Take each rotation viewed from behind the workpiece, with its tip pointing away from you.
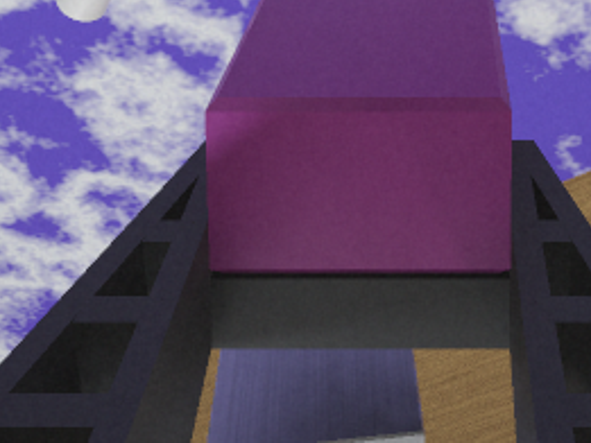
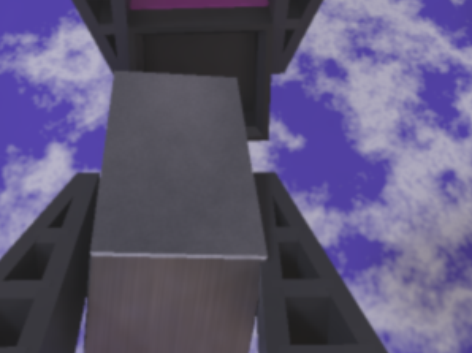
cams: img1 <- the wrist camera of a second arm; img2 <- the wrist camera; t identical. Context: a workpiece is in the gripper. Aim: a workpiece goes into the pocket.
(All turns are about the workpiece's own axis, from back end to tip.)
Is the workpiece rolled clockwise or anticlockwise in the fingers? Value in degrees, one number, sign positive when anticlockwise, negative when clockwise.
-6.8
